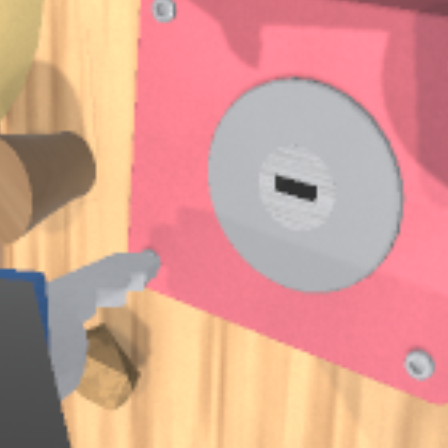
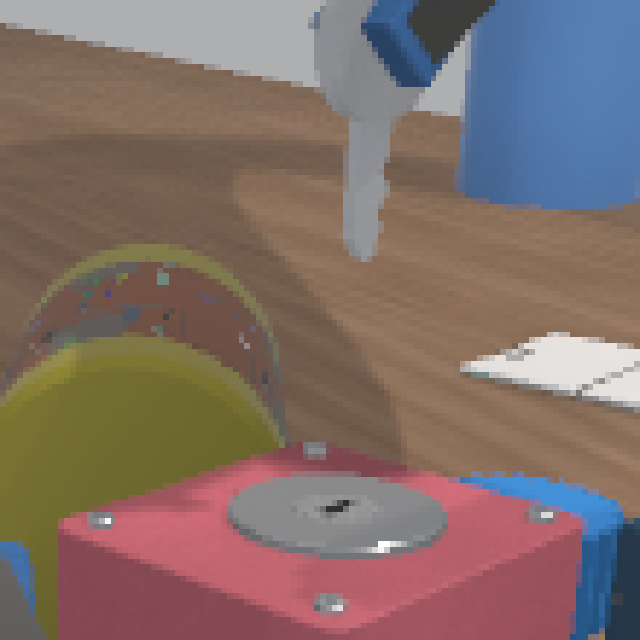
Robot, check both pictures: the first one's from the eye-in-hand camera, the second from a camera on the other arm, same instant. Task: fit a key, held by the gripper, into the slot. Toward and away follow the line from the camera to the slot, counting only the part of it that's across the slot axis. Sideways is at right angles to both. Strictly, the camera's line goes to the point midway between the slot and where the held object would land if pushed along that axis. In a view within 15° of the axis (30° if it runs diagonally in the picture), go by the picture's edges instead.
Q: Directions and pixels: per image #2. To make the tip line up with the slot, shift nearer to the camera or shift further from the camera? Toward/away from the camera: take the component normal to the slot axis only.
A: nearer
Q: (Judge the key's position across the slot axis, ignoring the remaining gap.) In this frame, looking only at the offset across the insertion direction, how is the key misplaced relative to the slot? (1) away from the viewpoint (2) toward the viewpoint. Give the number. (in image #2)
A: 1
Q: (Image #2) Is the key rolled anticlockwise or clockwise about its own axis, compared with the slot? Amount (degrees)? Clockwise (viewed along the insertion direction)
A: clockwise, 5 degrees
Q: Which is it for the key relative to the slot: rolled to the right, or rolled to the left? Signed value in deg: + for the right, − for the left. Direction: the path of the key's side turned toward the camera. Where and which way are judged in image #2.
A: -5
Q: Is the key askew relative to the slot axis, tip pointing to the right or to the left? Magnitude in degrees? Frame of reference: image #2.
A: left, 1 degree
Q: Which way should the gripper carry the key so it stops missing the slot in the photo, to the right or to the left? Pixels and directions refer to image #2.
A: It should carry it to the left.
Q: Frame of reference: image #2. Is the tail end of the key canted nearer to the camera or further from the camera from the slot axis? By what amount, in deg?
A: further, 3 degrees
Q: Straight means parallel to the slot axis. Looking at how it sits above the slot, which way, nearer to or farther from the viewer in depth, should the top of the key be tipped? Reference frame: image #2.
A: Toward the viewer
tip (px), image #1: x=151, y=263
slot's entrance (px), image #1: x=295, y=188
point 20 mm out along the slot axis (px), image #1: x=213, y=224
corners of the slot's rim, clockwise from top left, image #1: x=276, y=174, x=317, y=186, x=315, y=202, x=274, y=190
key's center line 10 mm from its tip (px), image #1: x=98, y=288
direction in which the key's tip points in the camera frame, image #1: [0.63, -0.21, 0.75]
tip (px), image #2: x=362, y=259
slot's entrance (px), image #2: x=337, y=508
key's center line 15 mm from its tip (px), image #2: x=370, y=147
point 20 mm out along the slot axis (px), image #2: x=345, y=373
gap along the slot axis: 36 mm
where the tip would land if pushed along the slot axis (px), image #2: x=347, y=504
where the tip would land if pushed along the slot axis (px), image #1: x=310, y=192
